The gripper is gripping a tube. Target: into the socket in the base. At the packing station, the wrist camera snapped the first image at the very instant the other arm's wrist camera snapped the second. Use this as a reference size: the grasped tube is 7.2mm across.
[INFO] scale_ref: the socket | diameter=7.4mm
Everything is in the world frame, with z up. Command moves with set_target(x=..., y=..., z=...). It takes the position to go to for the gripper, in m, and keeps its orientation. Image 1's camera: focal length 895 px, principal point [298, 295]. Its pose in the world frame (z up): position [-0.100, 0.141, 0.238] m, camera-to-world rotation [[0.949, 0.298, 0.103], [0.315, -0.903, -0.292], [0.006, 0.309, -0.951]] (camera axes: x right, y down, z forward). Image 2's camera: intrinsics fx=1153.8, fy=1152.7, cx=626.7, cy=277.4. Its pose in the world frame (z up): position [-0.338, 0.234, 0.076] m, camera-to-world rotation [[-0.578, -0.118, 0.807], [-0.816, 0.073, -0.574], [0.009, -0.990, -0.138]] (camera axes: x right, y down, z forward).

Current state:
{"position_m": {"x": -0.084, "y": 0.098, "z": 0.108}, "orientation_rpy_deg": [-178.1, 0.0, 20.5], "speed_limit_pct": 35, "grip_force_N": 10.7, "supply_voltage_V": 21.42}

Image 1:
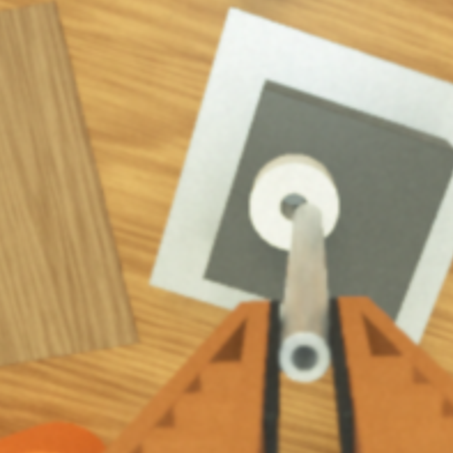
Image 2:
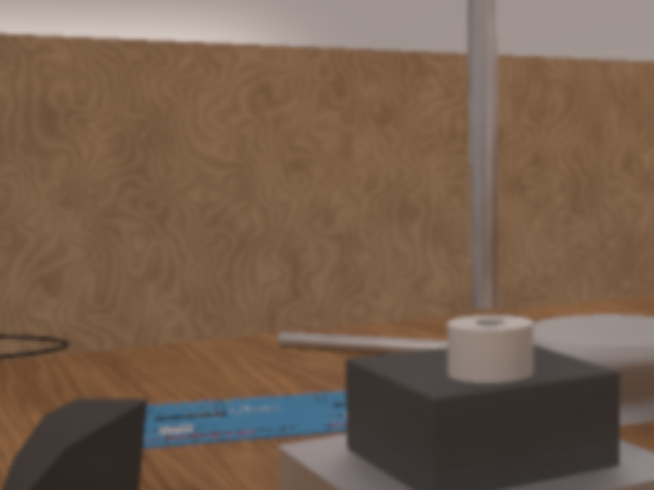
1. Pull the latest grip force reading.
10.7 N

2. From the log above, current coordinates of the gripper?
{"x": -0.084, "y": 0.098, "z": 0.108}
